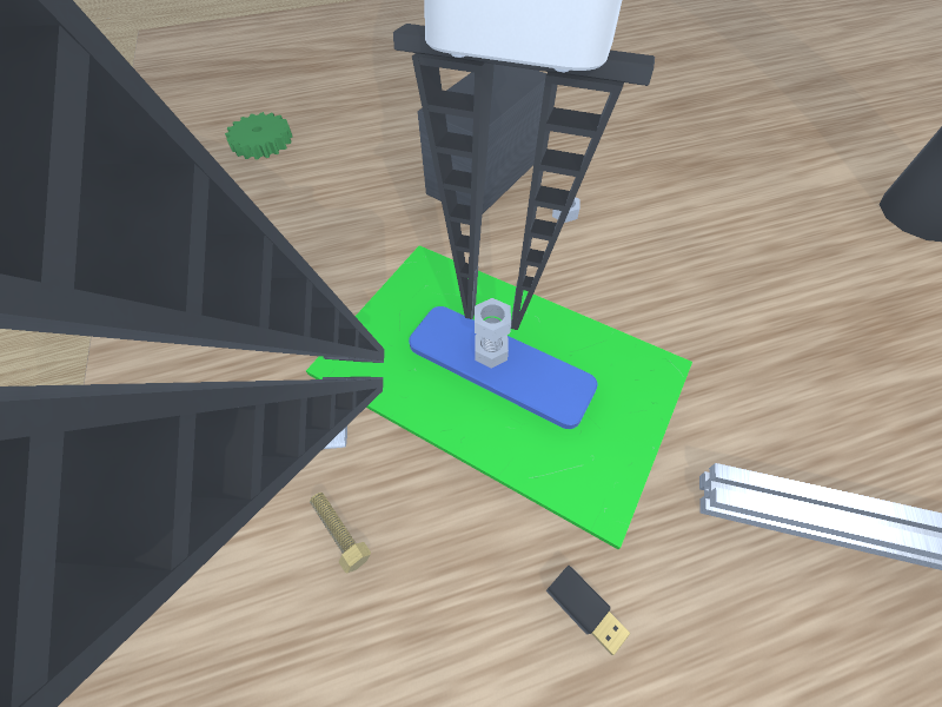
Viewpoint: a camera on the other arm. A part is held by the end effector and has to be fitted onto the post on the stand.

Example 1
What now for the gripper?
It's lined up and straight, so push it straight on.
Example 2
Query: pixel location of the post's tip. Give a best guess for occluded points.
(492, 325)
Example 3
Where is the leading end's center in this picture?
(492, 325)
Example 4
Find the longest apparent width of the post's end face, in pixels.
21
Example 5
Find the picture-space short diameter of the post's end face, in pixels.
17
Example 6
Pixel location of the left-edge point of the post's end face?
(482, 325)
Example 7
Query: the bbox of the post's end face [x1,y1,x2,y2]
[482, 317, 502, 333]
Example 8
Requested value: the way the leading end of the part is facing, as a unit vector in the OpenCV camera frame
[0.01, 0.55, 0.83]
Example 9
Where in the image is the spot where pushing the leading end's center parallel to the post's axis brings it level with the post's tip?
(492, 325)
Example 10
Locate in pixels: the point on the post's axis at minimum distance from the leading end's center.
(492, 325)
